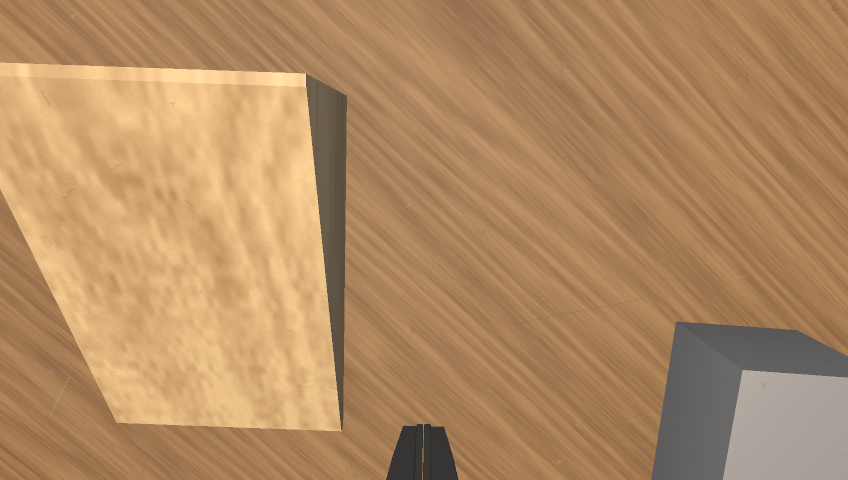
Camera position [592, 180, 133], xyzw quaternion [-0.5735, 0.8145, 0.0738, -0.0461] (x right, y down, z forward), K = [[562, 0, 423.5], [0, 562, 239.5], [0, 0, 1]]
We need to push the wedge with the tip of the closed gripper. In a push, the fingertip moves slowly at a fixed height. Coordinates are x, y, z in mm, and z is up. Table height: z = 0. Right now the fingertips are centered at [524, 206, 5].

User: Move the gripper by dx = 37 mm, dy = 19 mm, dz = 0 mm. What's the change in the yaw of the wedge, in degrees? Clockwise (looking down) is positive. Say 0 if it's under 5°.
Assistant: 18

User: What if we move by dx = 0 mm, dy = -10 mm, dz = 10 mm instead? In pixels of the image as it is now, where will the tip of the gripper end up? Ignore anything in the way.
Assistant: [462, 450]
